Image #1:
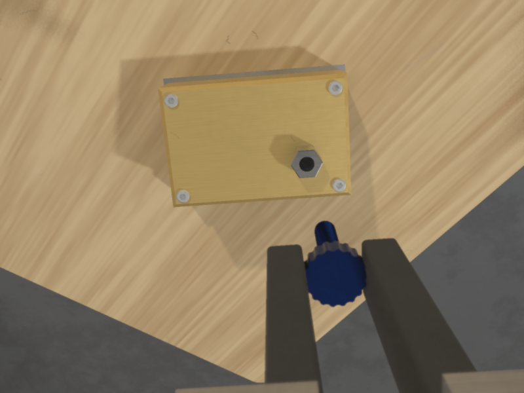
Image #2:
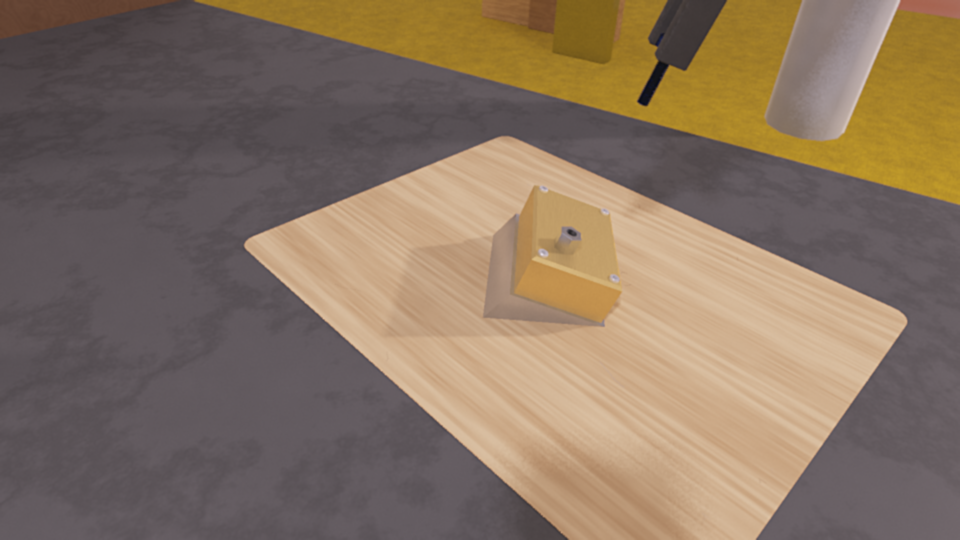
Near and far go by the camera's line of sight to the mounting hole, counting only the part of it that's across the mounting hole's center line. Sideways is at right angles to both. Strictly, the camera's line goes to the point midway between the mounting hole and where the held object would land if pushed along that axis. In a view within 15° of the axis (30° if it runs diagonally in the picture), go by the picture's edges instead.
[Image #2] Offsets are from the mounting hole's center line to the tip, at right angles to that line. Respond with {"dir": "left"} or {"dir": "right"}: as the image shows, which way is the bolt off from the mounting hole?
{"dir": "left"}

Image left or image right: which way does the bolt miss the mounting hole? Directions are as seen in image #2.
Image left

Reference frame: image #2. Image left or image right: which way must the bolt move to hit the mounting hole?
Image right
